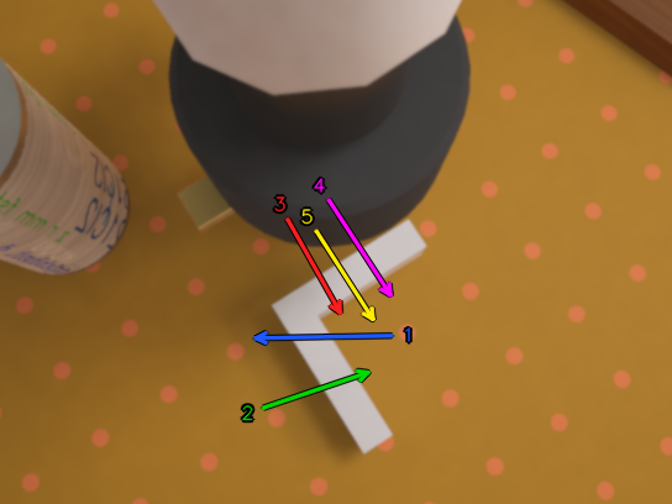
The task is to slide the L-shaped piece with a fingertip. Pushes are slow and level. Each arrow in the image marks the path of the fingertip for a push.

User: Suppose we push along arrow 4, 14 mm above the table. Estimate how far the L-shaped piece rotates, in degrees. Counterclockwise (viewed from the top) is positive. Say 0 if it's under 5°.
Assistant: -21
